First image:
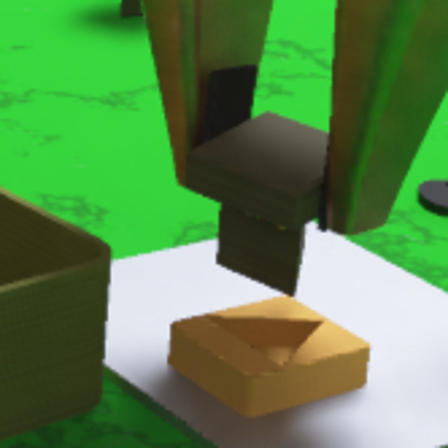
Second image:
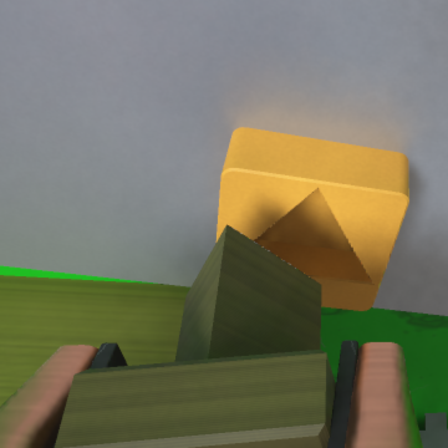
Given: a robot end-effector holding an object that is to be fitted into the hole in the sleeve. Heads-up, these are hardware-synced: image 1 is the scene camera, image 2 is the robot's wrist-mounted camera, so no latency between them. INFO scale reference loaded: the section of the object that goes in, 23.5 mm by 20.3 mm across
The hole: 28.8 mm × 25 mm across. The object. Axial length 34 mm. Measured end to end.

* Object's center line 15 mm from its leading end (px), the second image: (237, 348)
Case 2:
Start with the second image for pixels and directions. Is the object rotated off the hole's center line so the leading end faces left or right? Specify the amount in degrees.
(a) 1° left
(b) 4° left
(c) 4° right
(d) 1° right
b
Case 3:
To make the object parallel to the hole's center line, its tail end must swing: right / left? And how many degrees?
Left, 4°
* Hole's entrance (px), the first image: (270, 333)
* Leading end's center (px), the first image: (271, 274)
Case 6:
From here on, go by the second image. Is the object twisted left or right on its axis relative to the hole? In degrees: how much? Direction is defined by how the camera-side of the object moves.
Left, 16°
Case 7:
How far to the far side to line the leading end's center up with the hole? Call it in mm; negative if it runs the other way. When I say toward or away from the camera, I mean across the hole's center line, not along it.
7.0
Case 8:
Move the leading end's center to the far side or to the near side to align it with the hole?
Far side
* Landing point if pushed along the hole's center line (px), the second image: (256, 218)
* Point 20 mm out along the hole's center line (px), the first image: (278, 256)
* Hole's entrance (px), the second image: (305, 249)
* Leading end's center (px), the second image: (246, 264)
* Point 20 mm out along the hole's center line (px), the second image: (293, 343)
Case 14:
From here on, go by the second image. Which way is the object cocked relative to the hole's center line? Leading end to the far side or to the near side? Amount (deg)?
Near side, 5°
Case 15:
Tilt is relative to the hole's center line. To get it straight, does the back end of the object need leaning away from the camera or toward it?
Toward the camera
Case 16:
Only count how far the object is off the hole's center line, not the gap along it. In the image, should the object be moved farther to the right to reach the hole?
Yes
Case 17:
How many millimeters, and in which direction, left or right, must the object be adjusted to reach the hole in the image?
9.7 mm, right
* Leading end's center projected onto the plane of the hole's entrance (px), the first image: (267, 312)
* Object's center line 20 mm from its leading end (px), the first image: (277, 201)
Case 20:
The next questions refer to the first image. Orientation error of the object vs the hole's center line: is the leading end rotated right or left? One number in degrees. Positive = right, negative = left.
1
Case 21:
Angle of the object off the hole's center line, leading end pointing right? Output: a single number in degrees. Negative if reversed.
1
